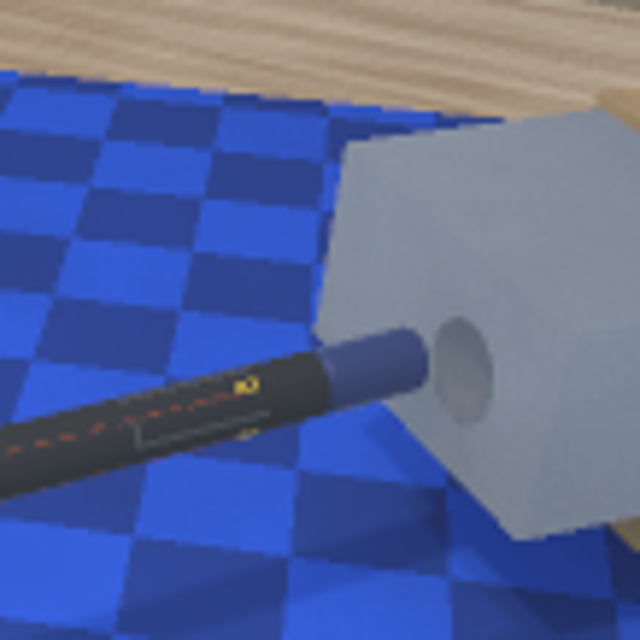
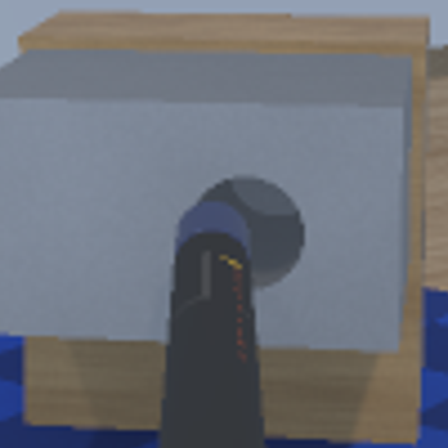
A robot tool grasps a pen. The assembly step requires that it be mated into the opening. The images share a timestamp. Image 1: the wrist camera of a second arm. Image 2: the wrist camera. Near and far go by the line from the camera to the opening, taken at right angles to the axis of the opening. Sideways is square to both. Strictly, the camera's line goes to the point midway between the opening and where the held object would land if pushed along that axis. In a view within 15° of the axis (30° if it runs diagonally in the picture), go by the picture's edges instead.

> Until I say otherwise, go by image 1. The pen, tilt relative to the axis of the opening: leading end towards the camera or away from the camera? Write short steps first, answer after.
If it were straight, the pen would be seen about 59° from end-on
It's seen about 53° from end-on
Its back end leans 59 - 53 = 6° towards the camera, so its leading end points away from the camera
=> away
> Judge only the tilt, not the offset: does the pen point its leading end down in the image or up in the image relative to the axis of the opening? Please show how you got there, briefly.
Leading end at [413, 357]
30 mm back along its center line: [188, 415]
If it were straight, that would be at [171, 400]
The difference has a component of 18.4 px down in the image
At about 9.33 px/mm, that's 18.4 / 9.33 = 2.0 mm
Its back end leans asin(2.0 / 30) = 4° that way, so its leading end points up in the image
=> up
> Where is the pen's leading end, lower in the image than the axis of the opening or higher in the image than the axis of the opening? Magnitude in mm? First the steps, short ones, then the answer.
Leading end at [413, 357], opening at [461, 372]
Gap along the axis ≈ 4.5 mm
Pushed straight in, it lands at [449, 351]
Its miss has a component of 22.4 px up in the image
Scale that way ≈ 8.87 px/mm
Offset = 22.4 / 8.87 = 2.5 mm
=> higher, 2.5 mm
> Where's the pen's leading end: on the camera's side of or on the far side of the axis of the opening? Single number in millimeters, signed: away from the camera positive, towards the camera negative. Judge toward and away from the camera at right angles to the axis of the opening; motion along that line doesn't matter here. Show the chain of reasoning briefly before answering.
Image 1: leading end at [413, 357], opening at [461, 372]
Image 2: leading end at [212, 234], opening at [246, 233]
Let g be the gap along the axis, d the offset away from image 1's camera, and s the offset downward in image 1
s ≈ -2.5 mm
In image 1 it looks 4.9 mm out along the axis: 0.85 g + 0.53 d = 4.9
In image 2 it looks 1.6 mm out along the axis: 0.26 g + 0.83 d + 0.49 s = 1.6
Solving: g = 4.5 mm, d = 2.0 mm
=> 2.0
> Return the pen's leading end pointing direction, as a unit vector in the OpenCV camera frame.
[0.90, -0.26, 0.36]
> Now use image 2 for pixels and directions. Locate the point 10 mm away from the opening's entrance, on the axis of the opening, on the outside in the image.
[235, 257]
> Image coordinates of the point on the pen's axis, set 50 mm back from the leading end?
[212, 382]
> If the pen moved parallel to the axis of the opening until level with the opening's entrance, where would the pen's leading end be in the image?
[217, 224]
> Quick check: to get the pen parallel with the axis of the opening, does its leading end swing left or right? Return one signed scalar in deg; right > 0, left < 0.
6
